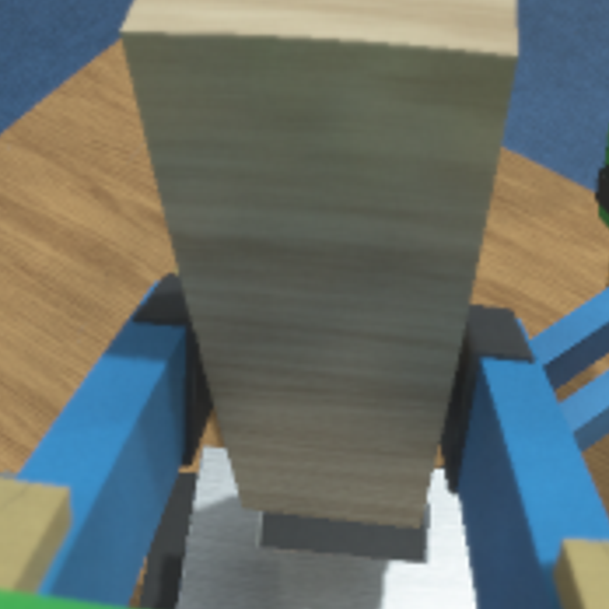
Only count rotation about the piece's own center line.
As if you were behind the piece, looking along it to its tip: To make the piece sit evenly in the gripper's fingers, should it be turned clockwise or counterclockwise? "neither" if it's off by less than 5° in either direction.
neither
